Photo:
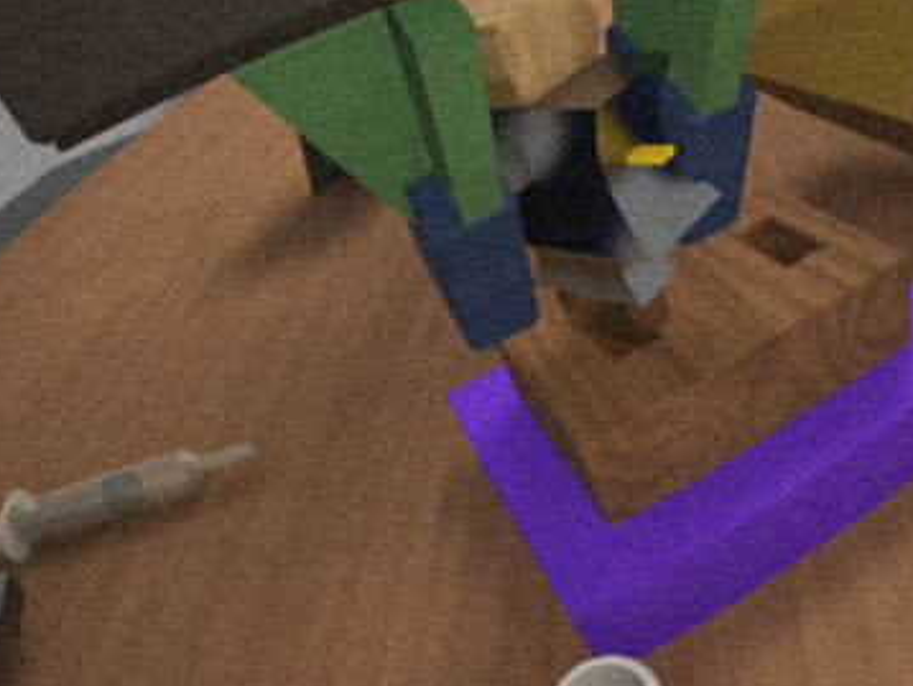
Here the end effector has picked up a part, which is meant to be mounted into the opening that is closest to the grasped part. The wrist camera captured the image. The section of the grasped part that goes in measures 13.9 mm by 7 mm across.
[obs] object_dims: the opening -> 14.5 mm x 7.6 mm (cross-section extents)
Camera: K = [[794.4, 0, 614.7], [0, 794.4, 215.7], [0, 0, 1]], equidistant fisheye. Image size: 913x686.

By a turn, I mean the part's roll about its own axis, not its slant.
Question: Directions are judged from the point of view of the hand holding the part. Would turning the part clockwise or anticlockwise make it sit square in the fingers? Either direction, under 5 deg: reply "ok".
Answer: Clockwise
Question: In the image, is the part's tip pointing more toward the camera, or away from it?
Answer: Away
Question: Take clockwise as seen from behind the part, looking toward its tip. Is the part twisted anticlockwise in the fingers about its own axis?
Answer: Yes
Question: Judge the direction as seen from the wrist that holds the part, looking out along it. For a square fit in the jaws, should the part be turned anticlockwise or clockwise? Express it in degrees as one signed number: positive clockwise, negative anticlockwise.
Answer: 24
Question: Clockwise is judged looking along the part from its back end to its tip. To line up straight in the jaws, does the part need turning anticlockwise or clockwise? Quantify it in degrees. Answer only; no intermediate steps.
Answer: Clockwise, 24 deg
